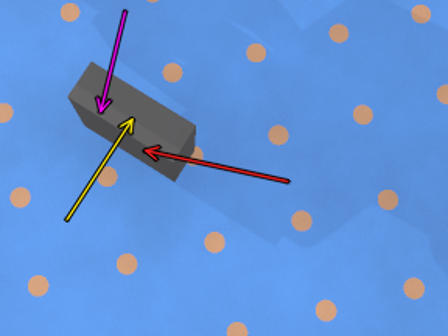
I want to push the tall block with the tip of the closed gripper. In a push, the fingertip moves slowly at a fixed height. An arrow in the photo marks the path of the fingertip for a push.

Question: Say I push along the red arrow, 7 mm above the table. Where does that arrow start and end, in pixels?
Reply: From (287, 181) to (145, 150)

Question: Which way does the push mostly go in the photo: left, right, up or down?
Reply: left

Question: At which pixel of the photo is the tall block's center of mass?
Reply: (135, 125)

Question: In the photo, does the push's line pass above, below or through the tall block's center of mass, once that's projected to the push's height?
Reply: Below it

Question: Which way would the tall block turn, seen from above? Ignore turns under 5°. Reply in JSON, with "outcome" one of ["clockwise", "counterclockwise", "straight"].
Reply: {"outcome": "clockwise"}
